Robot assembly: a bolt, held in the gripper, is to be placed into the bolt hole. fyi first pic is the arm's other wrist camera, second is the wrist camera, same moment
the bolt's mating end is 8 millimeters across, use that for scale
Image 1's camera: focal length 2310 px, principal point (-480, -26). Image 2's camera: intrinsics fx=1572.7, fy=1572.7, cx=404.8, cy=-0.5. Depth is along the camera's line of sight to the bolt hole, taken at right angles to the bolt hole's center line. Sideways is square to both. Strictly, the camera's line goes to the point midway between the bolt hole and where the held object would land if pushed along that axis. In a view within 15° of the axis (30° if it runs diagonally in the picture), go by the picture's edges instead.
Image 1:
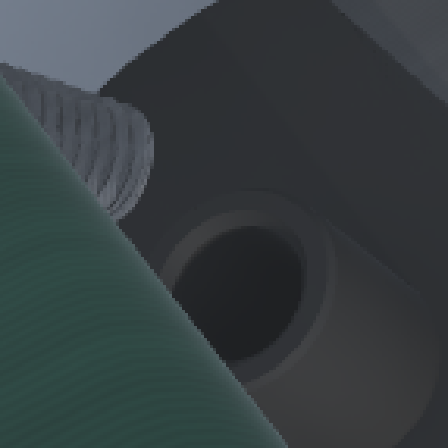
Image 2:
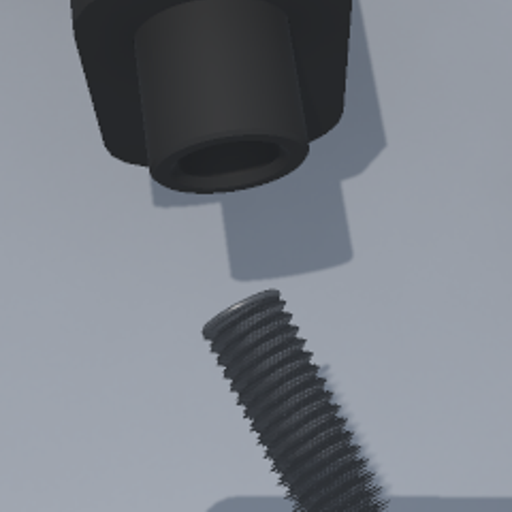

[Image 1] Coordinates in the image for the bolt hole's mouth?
(228, 288)
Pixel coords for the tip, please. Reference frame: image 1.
(115, 167)
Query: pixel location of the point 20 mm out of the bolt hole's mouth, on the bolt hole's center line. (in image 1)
(46, 155)
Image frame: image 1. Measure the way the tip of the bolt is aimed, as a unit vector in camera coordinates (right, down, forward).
[0.90, 0.29, 0.32]
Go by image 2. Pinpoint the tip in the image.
(239, 310)
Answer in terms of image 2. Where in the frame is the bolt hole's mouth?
(230, 165)
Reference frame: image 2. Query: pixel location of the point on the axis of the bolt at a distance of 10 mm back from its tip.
(292, 412)
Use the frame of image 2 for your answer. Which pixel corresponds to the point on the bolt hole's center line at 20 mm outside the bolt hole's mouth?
(261, 383)
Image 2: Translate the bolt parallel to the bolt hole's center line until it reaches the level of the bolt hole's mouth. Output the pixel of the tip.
(221, 177)
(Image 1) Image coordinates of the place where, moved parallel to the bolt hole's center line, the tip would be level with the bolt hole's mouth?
(226, 249)
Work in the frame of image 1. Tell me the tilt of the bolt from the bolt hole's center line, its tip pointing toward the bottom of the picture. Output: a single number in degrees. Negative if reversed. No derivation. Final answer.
-15.7
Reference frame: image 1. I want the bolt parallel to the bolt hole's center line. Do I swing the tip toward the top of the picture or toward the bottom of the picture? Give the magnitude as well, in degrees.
Down, 15.7 degrees
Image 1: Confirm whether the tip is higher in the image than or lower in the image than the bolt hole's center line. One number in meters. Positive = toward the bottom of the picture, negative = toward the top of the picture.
-0.0019
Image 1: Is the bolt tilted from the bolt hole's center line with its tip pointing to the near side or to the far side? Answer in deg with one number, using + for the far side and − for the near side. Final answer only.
-11.7
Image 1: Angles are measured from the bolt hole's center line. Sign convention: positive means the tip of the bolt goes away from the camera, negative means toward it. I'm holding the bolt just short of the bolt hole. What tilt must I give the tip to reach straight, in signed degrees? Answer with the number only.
11.7
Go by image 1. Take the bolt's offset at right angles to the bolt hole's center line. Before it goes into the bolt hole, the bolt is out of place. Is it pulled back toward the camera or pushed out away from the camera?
Pushed out
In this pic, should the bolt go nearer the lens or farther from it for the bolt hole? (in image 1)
Nearer
